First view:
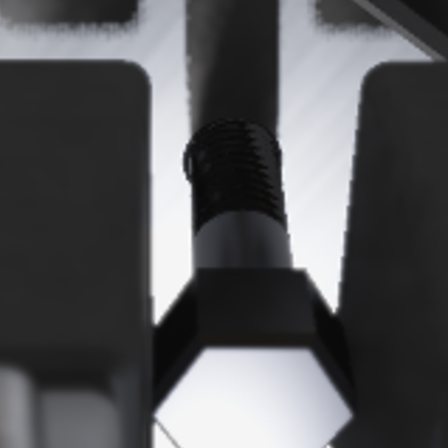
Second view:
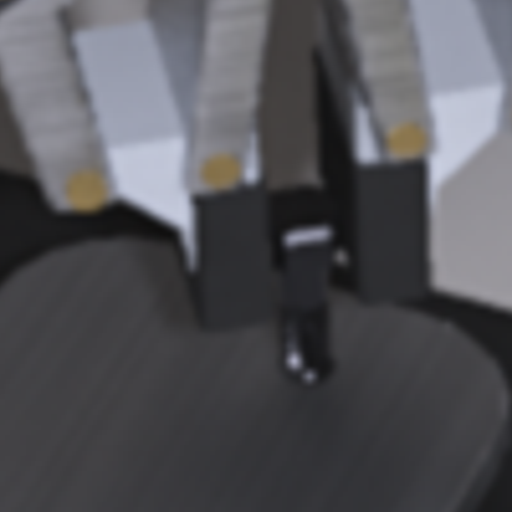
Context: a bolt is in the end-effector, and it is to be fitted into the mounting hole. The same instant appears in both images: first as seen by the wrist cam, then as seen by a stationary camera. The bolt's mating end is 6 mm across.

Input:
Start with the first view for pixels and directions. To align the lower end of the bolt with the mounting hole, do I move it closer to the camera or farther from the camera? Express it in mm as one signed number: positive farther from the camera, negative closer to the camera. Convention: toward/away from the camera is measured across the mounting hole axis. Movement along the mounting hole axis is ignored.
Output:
+0.6
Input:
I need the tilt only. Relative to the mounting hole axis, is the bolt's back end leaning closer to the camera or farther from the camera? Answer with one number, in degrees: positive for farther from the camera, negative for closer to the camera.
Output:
0
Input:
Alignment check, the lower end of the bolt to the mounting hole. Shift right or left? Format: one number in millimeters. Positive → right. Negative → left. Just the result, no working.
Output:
-0.1
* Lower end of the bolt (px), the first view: (234, 155)
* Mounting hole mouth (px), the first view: (232, 162)
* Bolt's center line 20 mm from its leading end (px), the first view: (249, 358)
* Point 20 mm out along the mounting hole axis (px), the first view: (247, 364)
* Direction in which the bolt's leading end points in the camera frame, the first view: [0.00, -0.57, 0.82]
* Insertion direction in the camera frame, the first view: [0.00, -0.57, 0.82]
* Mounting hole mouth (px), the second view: (306, 365)
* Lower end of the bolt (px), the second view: (306, 360)
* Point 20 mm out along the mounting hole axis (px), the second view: (300, 240)
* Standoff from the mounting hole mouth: 0.1 mm
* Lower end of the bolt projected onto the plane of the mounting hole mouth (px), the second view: (306, 361)
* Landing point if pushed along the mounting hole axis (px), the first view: (233, 154)
